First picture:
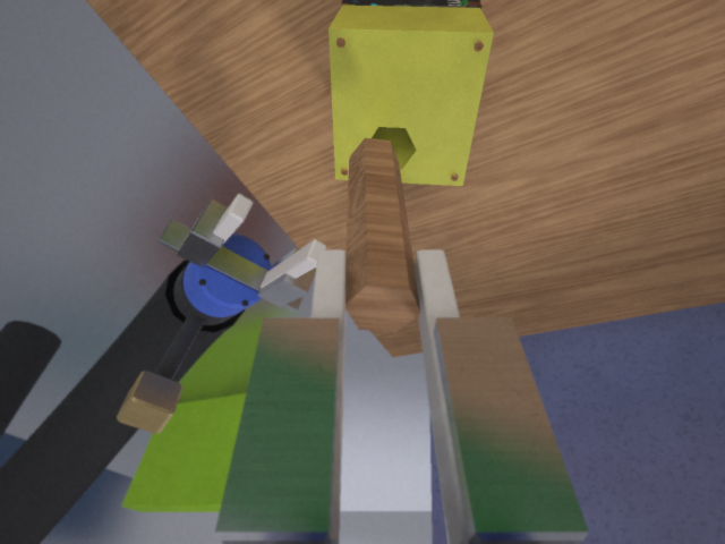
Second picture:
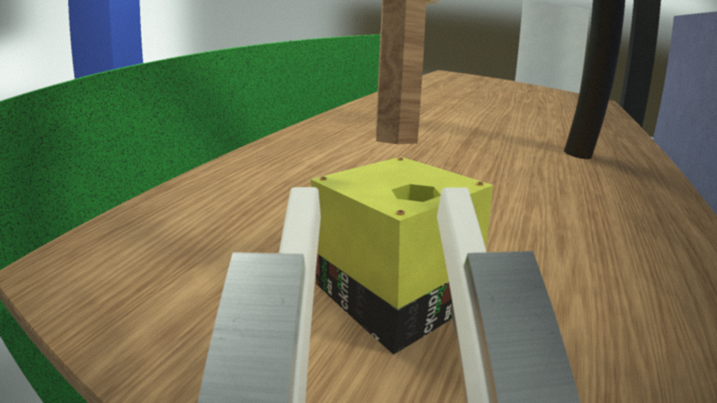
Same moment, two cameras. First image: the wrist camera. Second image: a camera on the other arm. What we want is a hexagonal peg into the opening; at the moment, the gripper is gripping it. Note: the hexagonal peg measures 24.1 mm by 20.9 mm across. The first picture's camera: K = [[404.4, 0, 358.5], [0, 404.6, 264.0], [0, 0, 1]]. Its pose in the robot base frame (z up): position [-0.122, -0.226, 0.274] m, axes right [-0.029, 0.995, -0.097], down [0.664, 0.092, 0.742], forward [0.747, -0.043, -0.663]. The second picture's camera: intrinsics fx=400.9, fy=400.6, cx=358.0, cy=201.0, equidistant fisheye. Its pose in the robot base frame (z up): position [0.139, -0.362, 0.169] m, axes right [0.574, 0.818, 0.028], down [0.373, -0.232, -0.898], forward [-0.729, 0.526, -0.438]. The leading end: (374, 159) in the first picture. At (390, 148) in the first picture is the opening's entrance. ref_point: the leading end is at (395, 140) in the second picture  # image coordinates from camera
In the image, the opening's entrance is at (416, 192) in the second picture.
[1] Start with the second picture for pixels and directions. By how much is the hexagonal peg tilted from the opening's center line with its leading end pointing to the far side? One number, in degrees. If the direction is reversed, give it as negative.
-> -4.3
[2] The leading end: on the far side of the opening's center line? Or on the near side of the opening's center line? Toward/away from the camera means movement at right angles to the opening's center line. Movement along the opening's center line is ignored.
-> Far side
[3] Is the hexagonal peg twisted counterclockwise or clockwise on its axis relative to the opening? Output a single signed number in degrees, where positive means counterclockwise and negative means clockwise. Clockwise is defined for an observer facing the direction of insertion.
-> -7.4
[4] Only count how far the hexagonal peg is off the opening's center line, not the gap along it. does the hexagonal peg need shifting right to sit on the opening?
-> yes
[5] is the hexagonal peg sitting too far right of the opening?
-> no
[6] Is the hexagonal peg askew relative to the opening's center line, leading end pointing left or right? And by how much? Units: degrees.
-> Left, 3.6°
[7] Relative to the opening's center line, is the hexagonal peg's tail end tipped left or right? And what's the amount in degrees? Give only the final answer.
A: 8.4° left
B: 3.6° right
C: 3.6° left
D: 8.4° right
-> B
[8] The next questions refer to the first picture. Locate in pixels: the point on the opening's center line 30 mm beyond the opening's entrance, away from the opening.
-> (388, 177)
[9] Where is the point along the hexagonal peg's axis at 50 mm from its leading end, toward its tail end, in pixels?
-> (377, 222)
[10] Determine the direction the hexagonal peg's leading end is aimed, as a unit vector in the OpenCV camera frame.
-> [0.00, -0.67, 0.74]
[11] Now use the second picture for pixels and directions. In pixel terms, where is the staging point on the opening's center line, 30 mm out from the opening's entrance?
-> (417, 137)
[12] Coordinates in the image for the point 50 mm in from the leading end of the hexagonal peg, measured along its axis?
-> (401, 43)
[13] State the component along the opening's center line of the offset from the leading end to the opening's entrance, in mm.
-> 28 mm
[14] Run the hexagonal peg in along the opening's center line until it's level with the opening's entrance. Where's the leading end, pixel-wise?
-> (395, 191)
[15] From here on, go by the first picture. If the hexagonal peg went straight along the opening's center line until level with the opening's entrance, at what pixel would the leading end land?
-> (378, 133)
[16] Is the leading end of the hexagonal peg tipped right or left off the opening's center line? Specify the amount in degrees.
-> Left, 5.6°
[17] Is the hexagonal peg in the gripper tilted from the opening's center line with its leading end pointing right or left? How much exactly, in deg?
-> Left, 5.6°
